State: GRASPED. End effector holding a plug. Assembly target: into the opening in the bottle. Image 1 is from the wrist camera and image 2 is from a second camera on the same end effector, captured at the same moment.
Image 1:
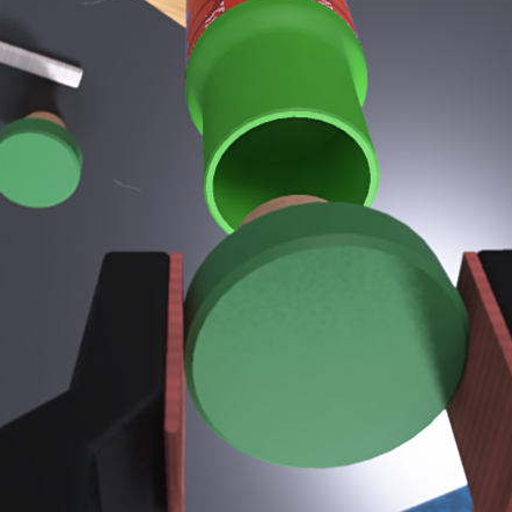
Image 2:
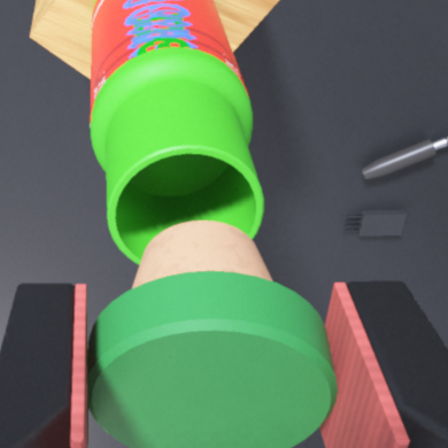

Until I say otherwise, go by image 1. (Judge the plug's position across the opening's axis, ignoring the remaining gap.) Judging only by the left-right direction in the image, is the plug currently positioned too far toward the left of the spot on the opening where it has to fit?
Yes

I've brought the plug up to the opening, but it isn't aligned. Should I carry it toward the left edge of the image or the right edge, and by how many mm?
The right edge, 1.1 mm

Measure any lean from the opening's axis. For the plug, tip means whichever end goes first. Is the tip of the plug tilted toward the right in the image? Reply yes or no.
no

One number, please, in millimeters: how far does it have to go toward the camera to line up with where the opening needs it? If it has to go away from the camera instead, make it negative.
+0.9 mm

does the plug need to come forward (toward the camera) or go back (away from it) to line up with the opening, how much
forward, 0.9 mm

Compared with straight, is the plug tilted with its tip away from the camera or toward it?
It's tilted with its tip away from the camera.

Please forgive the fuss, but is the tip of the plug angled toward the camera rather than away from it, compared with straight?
No
